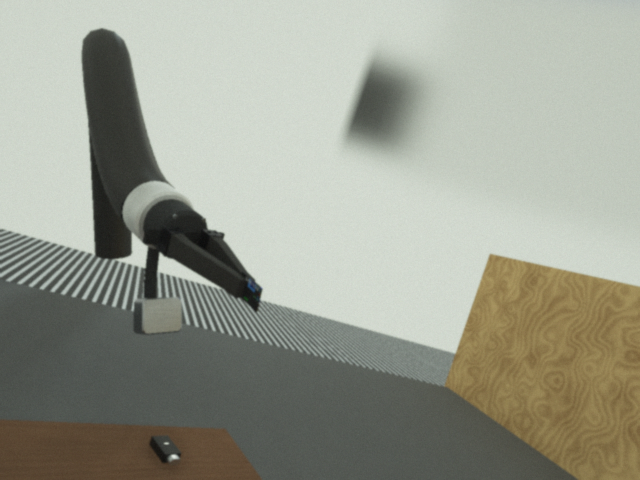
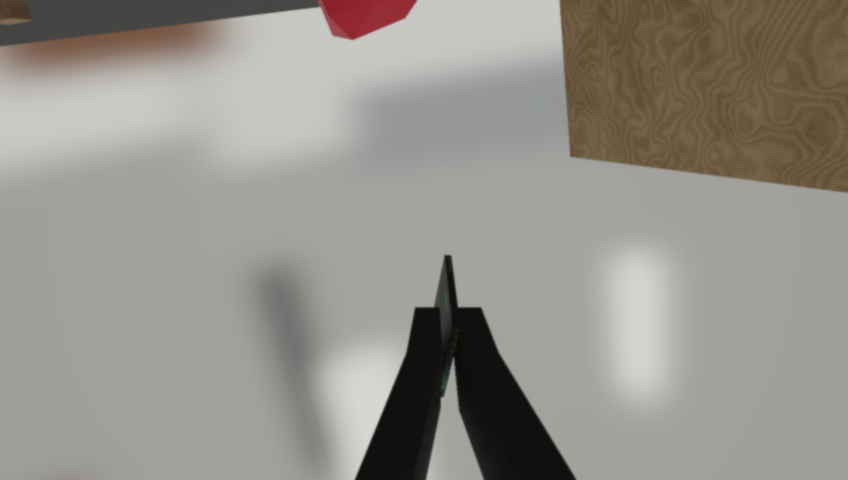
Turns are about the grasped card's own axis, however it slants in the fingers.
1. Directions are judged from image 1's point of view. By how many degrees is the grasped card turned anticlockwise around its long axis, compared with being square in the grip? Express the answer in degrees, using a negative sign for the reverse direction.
+8

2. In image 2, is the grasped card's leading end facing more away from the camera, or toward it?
away
